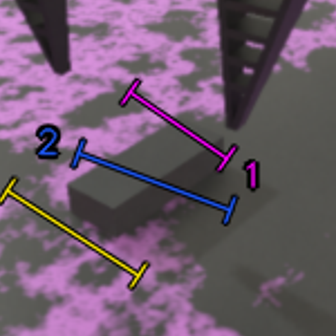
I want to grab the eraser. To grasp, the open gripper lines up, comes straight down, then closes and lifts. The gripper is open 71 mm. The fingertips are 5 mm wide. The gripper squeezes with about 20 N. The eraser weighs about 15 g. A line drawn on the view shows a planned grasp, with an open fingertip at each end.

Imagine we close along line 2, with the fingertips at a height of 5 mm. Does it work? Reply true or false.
true
